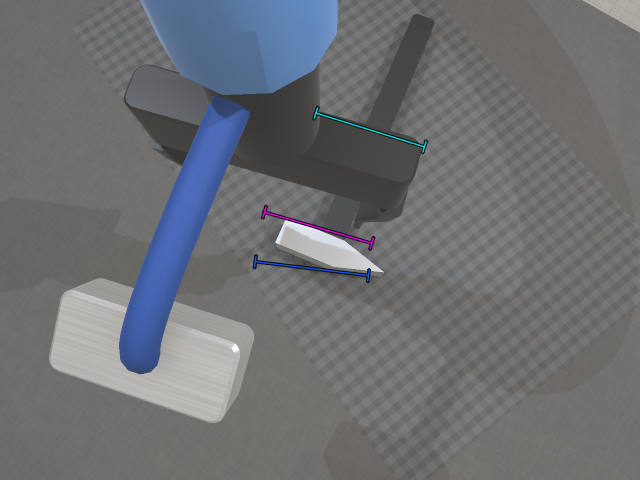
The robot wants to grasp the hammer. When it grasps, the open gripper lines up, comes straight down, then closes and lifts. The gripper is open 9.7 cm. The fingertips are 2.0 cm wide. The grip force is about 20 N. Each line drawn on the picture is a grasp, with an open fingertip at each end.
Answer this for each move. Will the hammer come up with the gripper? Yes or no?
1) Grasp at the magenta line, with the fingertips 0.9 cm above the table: Yes
